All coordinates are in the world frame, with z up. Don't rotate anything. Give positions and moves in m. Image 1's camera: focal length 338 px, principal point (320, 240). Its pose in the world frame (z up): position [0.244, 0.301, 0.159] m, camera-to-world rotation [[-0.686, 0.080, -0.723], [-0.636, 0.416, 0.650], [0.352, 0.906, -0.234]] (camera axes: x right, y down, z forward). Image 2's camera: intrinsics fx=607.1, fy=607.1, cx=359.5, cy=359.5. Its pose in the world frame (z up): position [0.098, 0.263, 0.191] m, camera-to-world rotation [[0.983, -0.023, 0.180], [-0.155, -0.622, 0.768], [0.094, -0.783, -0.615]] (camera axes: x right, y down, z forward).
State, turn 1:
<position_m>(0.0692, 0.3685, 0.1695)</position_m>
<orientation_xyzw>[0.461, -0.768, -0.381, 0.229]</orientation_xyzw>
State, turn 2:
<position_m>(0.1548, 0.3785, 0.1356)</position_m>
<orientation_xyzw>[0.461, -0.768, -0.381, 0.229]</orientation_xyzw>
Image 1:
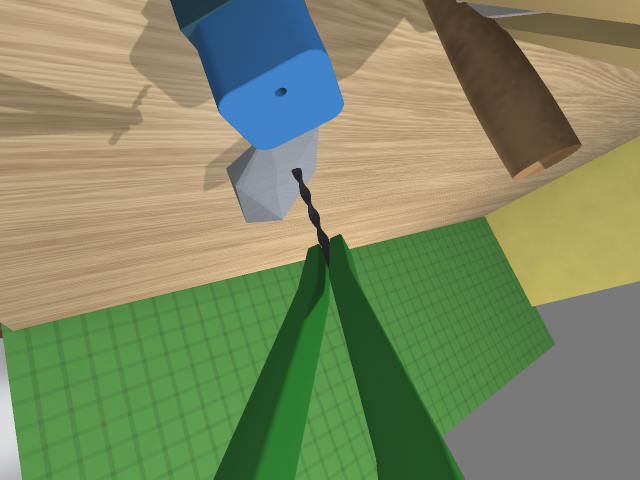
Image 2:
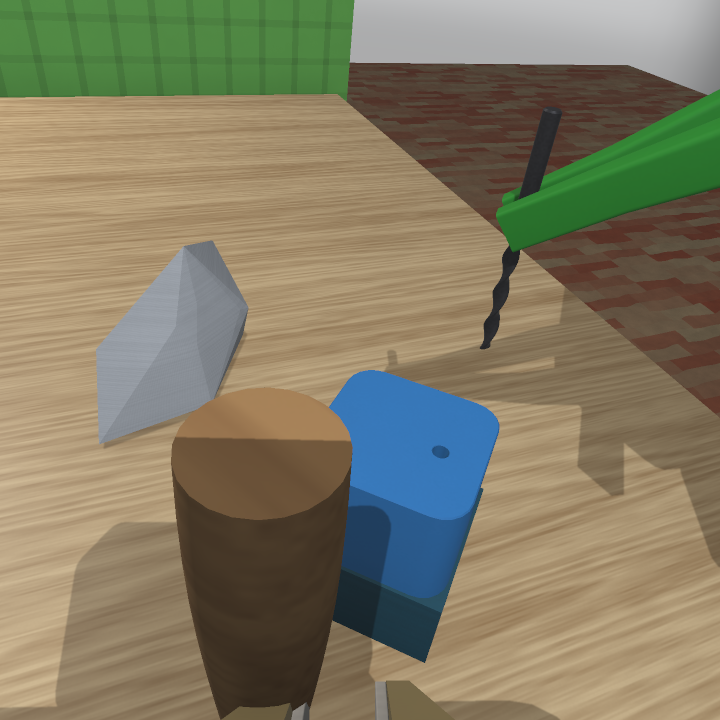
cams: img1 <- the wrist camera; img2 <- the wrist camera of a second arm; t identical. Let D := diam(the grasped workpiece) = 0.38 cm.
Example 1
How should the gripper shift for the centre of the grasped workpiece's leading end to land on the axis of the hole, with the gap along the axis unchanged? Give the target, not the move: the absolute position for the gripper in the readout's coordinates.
(0.1490, 0.3761, 0.1356)

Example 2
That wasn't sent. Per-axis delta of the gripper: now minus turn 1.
(0.0856, 0.0100, -0.0339)

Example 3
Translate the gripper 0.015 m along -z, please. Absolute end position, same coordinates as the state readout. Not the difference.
(0.1548, 0.3785, 0.1206)
